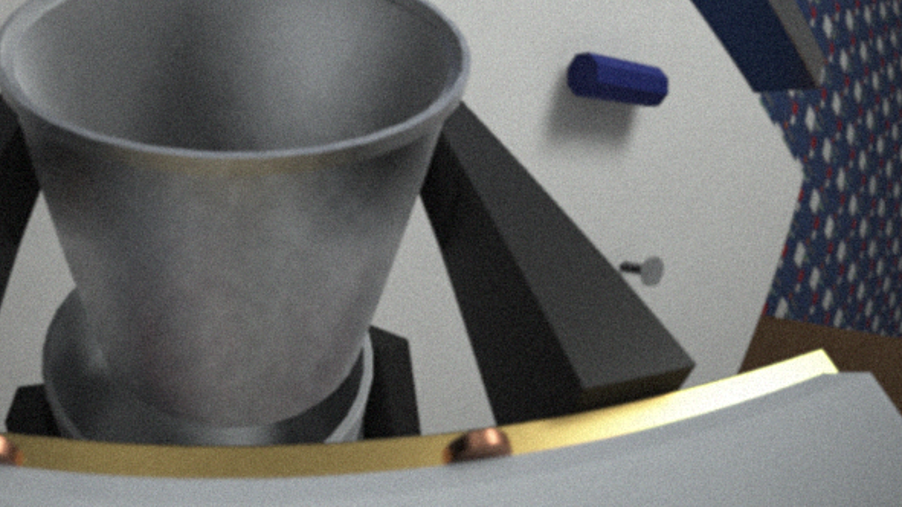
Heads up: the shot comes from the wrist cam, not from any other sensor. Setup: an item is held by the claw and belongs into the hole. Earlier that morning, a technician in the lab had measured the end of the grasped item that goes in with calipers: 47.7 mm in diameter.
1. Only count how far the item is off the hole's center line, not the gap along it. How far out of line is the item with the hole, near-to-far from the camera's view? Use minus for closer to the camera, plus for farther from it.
-3.0 mm
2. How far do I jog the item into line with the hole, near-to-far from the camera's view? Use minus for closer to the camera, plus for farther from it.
+3.0 mm
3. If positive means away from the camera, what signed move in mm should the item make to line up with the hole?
+3.0 mm
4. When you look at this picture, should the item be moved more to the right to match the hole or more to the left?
left
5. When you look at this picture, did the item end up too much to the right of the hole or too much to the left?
right
